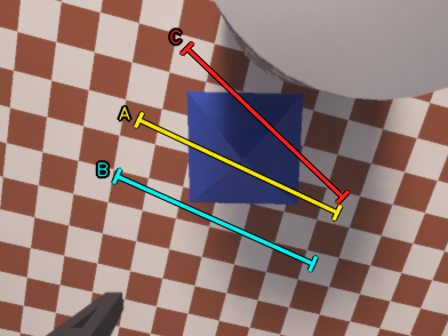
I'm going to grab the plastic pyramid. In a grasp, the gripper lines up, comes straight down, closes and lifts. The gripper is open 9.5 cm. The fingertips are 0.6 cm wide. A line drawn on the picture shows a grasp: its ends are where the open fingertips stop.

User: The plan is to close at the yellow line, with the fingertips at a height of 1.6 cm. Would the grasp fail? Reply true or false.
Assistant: true
